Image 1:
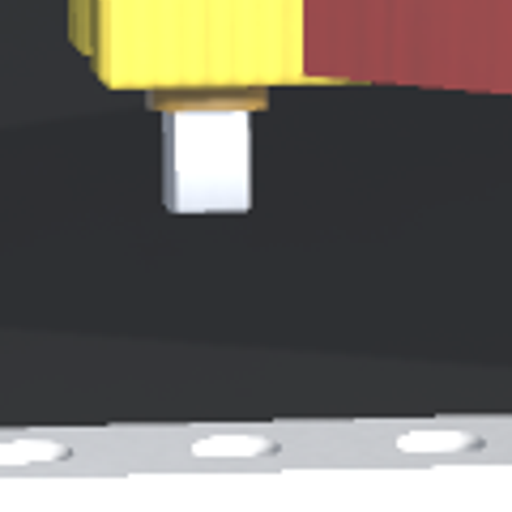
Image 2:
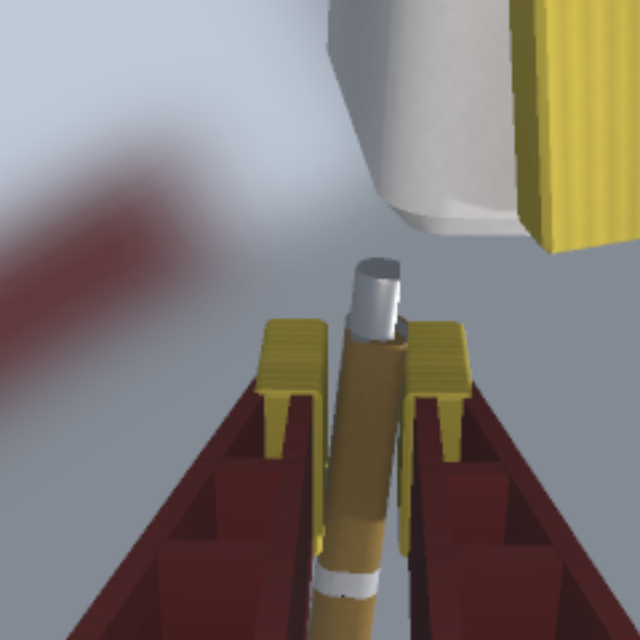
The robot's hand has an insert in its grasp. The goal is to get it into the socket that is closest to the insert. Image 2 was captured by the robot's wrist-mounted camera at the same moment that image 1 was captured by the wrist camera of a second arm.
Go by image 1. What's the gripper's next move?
Swing the insert's rear end 3.0 deg towards the camera, pivoting on its tip. Twist it 7.2 deg clockwise, as seen from its rear end. Shift the insert 1 mm right and 3 mm towards the camera. Then guide it straight in.
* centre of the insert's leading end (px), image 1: (208,209)
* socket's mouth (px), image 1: (236,448)
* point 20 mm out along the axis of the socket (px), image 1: (230,104)
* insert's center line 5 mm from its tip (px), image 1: (206,122)
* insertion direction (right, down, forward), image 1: [0.01, 0.95, 0.31]
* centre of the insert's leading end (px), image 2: (384,268)
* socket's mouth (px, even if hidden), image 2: (435,124)
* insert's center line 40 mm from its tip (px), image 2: (339,626)
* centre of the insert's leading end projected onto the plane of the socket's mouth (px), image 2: (394,119)
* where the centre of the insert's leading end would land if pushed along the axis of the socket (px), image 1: (213,433)
